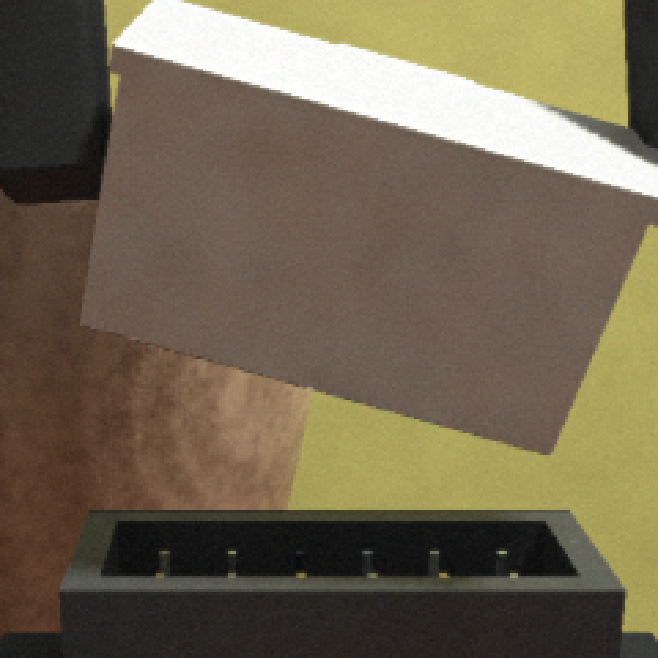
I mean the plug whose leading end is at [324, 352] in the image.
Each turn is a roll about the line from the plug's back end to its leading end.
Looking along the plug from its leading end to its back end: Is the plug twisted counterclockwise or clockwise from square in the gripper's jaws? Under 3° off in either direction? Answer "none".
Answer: Counterclockwise

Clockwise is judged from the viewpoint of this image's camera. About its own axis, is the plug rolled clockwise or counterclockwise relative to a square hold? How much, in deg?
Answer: Clockwise, 10°
